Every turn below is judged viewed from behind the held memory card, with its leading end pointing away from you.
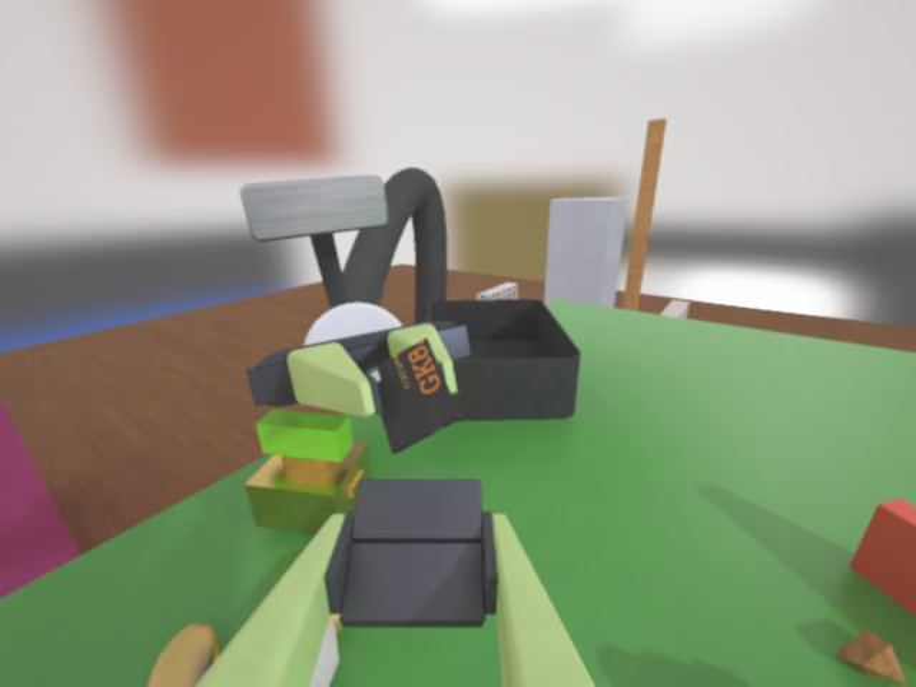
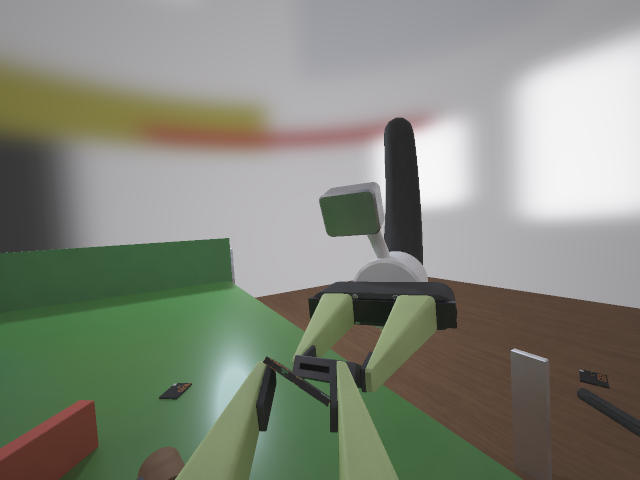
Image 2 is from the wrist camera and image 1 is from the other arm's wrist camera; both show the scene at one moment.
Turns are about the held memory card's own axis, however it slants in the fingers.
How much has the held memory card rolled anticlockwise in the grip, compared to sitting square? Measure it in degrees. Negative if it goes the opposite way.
-30.2

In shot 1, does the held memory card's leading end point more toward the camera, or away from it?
toward

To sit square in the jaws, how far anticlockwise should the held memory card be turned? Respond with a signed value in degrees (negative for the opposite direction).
30.2
